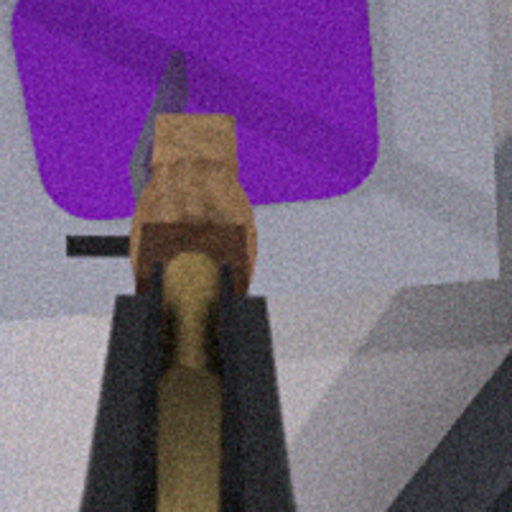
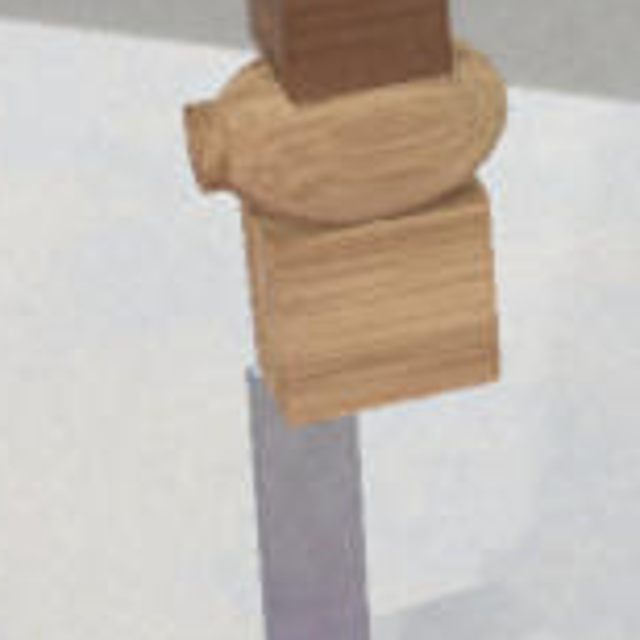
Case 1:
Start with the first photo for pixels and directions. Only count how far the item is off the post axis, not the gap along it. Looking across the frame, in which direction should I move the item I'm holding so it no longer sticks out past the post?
To the left.

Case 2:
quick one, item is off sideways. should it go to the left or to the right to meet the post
to the left

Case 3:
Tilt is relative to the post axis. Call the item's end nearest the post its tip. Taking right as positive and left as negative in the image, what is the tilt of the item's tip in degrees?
-5°

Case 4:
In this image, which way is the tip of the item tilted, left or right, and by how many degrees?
Left, 5 degrees

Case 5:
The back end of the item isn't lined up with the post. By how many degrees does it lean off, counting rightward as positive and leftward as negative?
+5°

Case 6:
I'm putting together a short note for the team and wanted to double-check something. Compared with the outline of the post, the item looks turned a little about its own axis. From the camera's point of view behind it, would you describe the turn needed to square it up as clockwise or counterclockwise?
Counterclockwise

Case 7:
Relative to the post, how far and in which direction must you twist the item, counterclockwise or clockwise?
Twist it 9° counterclockwise.

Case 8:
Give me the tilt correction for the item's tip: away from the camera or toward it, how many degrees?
Away from the camera, 2°

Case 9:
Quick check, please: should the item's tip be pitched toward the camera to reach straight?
No

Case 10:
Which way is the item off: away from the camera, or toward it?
toward

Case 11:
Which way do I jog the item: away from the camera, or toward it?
away

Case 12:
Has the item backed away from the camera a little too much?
No
